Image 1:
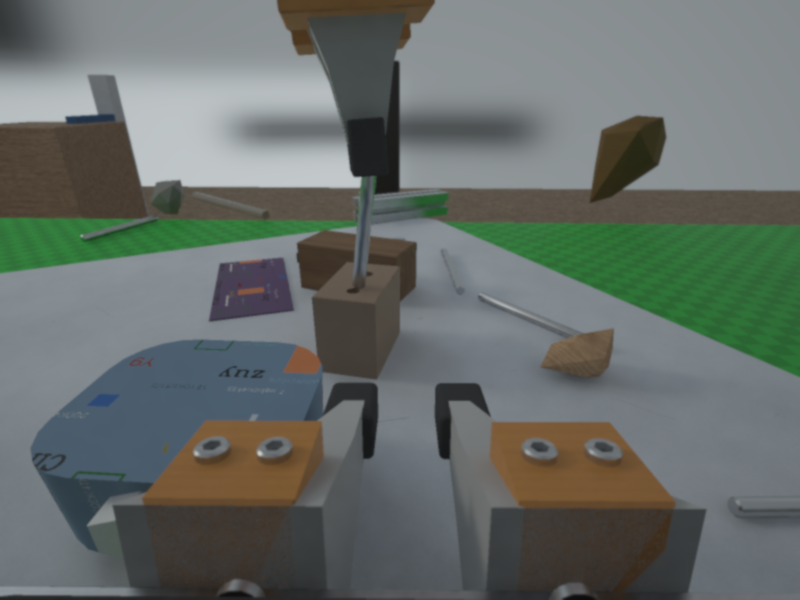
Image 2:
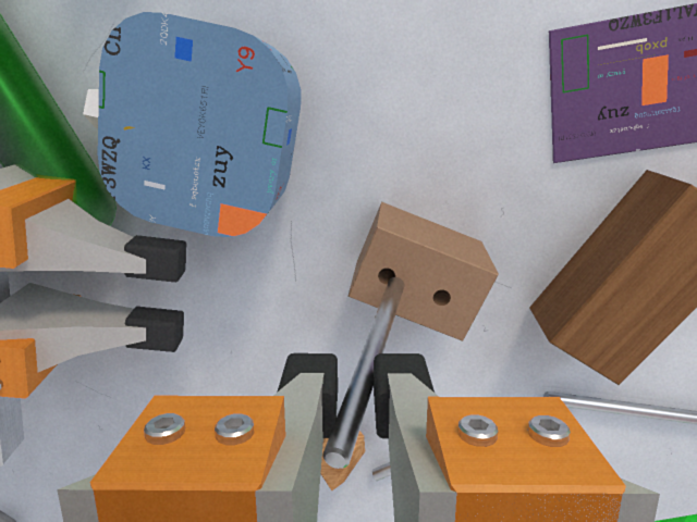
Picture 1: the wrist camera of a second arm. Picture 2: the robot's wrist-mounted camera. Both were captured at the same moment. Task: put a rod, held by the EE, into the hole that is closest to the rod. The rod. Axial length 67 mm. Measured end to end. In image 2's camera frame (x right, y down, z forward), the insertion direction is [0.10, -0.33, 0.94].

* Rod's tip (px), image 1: [358, 286]
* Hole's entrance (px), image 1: [353, 290]
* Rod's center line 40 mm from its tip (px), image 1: [368, 182]
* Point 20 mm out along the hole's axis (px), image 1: [350, 239]
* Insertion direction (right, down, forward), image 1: [0.00, 0.91, 0.42]
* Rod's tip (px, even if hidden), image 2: [396, 283]
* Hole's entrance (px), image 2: [386, 276]
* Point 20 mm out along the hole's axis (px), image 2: [384, 304]
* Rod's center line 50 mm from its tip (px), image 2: [357, 396]
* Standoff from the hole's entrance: 0 mm
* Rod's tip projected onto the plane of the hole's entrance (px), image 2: [396, 283]
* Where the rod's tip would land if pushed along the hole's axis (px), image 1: [358, 287]
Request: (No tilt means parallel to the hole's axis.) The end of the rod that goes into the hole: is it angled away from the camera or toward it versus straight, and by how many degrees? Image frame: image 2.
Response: Toward the camera, 7°
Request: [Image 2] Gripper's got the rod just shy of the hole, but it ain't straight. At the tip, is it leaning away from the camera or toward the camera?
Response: Toward
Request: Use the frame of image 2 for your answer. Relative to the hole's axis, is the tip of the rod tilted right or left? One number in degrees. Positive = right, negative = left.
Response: 8
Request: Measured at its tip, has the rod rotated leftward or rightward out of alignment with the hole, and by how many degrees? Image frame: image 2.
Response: Rightward, 8°
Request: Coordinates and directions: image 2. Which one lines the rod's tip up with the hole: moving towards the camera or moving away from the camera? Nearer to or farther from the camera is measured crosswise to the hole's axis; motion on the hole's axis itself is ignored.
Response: Towards
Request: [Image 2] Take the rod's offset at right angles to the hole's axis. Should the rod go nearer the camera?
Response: Yes
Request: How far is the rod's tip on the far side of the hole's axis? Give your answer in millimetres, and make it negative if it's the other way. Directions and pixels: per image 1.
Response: 3
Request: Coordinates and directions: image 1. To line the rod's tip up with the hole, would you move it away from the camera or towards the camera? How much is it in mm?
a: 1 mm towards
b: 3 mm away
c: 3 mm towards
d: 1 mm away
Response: c
